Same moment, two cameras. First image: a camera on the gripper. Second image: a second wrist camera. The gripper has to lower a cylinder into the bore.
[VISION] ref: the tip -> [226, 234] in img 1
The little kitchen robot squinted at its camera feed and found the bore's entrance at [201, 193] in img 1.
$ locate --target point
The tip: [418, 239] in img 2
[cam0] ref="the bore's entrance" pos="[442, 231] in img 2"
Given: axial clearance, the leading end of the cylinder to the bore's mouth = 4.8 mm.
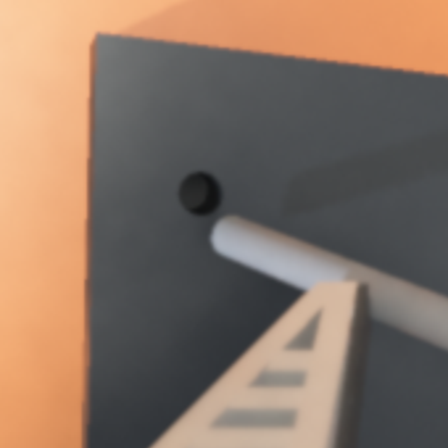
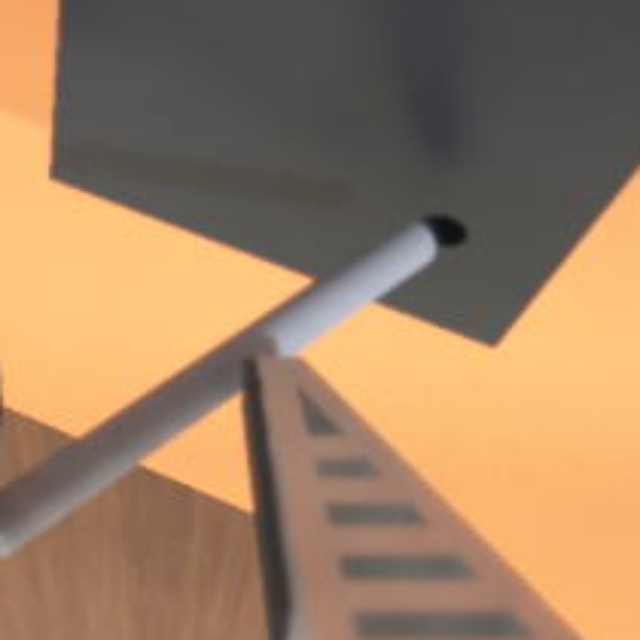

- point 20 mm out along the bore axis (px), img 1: [228, 203]
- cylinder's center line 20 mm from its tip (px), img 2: [265, 344]
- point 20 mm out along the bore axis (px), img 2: [382, 408]
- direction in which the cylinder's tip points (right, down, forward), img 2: [0.74, -0.51, 0.43]
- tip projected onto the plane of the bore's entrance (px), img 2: [432, 199]
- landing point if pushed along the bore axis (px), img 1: [220, 231]

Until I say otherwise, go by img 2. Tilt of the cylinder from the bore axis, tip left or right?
right

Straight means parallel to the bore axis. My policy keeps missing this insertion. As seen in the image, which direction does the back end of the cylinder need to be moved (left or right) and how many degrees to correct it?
Right, 27.1 degrees

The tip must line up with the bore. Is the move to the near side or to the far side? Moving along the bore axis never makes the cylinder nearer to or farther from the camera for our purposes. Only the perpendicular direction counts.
far side

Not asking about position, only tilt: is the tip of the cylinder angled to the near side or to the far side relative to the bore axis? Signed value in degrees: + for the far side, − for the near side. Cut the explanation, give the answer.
13.4

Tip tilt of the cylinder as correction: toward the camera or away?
As correction, the tip should be tilted 13.4° toward the camera.

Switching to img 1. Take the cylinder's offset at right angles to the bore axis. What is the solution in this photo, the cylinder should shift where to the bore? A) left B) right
A

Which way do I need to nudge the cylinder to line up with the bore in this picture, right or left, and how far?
Left, 1.9 mm
